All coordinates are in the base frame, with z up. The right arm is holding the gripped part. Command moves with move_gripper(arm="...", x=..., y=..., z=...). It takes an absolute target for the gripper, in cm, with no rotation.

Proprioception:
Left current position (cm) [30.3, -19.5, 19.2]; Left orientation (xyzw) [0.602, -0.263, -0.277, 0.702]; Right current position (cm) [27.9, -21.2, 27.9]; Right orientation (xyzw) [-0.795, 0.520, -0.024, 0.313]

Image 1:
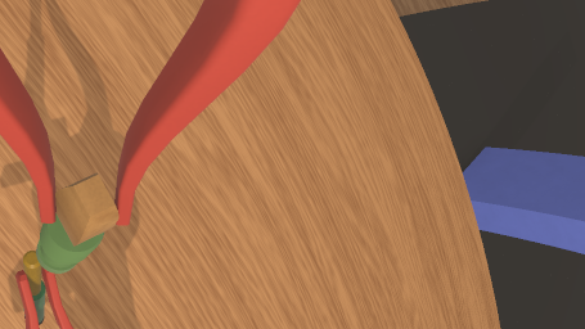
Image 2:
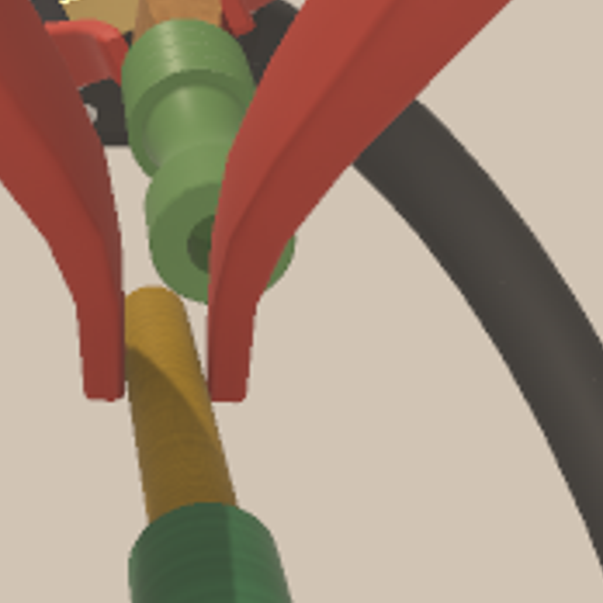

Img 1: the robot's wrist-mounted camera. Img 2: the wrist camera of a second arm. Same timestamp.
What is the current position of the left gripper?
[30.3, -19.5, 19.2]
